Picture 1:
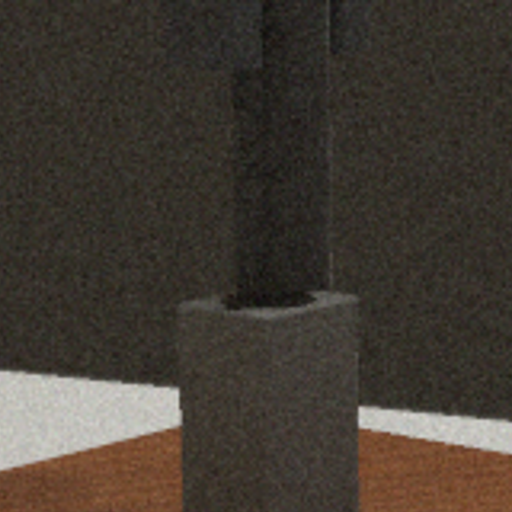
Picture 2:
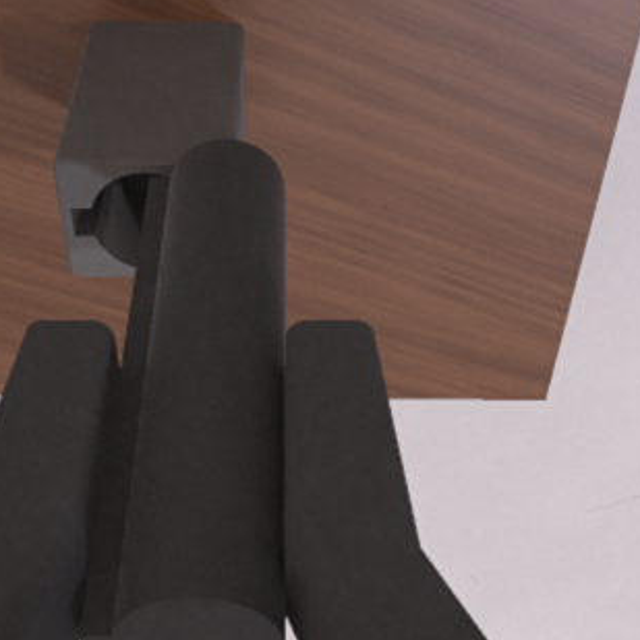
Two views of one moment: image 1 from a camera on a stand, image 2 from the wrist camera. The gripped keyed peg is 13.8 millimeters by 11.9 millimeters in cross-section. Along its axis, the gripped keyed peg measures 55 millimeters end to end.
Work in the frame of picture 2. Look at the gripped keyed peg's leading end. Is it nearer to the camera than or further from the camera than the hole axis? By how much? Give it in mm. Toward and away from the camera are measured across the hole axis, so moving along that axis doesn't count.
Nearer, 5.5 mm

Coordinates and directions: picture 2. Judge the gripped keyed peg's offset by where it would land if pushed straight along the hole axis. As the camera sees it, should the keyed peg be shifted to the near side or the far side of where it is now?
the far side

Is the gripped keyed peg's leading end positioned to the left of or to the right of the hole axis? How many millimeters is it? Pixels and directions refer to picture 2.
Right, 7.7 mm

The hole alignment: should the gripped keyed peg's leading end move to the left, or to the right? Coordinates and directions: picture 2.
Left
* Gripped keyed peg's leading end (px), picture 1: (285, 285)
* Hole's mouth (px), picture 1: (267, 299)
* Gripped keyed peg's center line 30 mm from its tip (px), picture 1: (282, 49)
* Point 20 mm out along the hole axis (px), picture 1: (264, 141)
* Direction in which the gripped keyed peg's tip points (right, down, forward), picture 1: [0.00, 0.96, 0.29]
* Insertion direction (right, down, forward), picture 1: [0.01, 0.96, 0.29]
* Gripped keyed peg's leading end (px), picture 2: (227, 190)
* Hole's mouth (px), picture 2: (149, 223)
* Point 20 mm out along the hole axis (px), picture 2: (130, 348)
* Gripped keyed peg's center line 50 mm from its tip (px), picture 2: (202, 585)
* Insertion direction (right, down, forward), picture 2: [0.00, -0.73, 0.69]
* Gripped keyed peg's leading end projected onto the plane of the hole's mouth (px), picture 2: (227, 189)
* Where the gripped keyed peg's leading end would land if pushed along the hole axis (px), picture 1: (285, 286)
